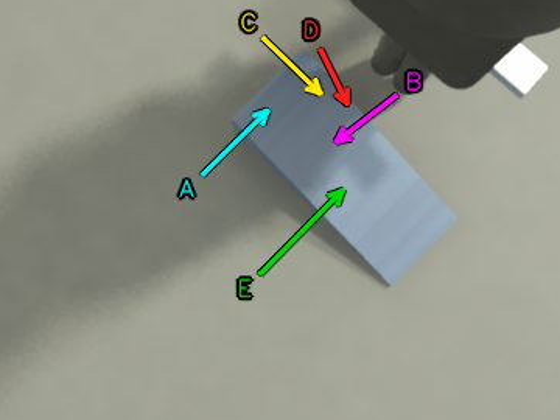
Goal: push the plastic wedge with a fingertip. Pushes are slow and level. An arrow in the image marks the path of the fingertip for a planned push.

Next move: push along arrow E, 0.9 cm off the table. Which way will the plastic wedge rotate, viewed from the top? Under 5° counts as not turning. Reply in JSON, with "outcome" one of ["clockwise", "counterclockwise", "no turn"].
{"outcome": "counterclockwise"}
